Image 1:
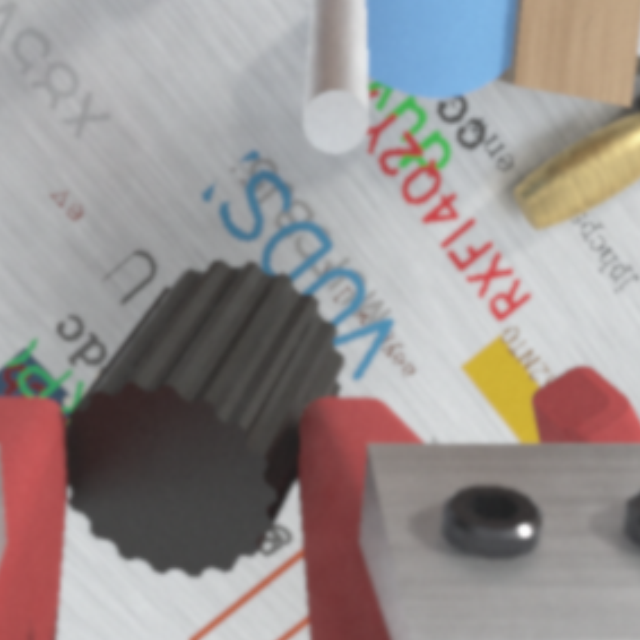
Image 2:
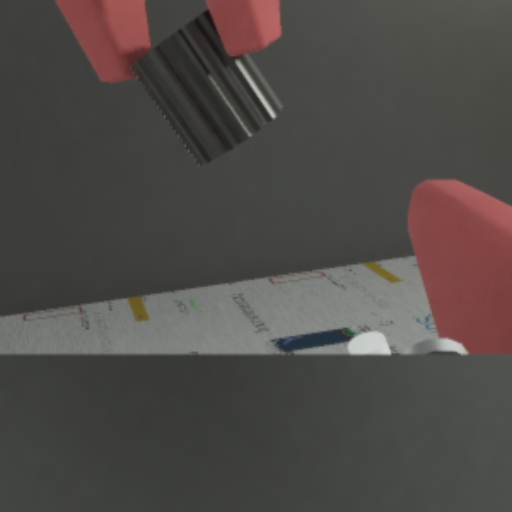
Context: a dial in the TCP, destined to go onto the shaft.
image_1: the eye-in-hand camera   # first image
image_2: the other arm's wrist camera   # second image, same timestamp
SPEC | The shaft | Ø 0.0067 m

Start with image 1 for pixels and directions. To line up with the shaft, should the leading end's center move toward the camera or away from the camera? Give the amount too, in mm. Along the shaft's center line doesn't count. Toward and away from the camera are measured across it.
toward, 3 mm
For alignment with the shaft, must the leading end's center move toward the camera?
yes
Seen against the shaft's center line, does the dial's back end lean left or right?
left
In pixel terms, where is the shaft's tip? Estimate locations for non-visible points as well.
[335, 122]
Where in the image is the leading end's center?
[244, 353]
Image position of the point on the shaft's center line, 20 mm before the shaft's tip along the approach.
[334, 204]
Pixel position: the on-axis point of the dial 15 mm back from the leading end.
[182, 453]
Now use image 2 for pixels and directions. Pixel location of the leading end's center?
[239, 135]
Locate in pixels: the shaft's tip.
[366, 342]
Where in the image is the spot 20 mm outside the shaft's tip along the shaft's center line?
[329, 245]
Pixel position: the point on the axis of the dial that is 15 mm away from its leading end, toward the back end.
[186, 57]
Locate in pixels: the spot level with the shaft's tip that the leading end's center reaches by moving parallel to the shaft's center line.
[326, 354]
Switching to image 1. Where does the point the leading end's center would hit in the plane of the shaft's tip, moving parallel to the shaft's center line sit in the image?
[268, 143]
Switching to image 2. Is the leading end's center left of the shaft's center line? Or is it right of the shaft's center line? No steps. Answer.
left
